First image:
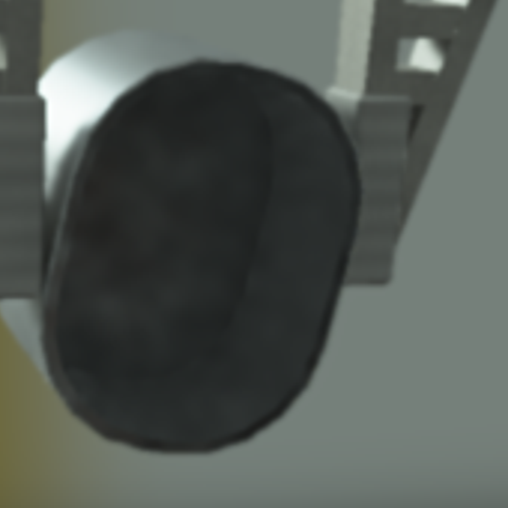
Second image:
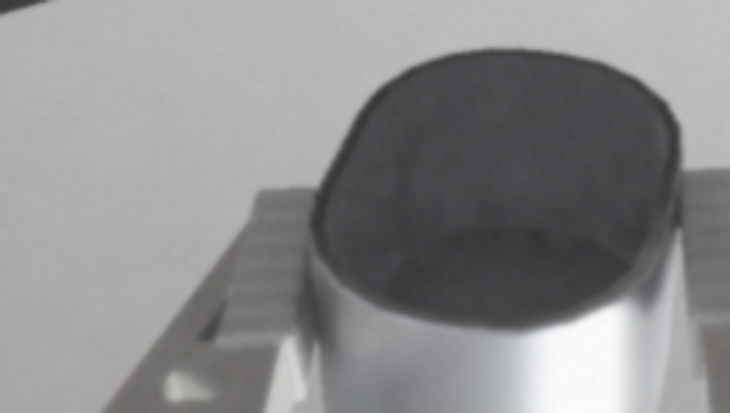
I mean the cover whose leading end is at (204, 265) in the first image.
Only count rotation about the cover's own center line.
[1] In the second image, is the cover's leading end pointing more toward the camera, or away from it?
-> Toward
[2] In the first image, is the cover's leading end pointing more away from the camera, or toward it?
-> Toward
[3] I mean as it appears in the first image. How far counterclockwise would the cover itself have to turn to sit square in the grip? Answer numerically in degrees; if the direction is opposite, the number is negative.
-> 10.7
